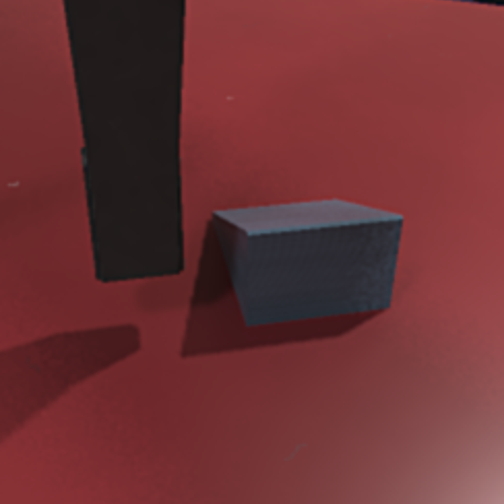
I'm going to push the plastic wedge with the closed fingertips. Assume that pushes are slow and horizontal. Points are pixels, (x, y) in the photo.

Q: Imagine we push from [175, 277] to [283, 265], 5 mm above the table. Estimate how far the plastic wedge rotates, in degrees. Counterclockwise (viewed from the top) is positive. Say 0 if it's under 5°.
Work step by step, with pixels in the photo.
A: In the photo, it goes mostly right.
The center of mass is at [303, 246]. Projected to the push's height, it's at [302, 263].
The push's line passes through the center of mass.
Pushing right, through the center of mass, slides it with almost no turn.
Answer: 0
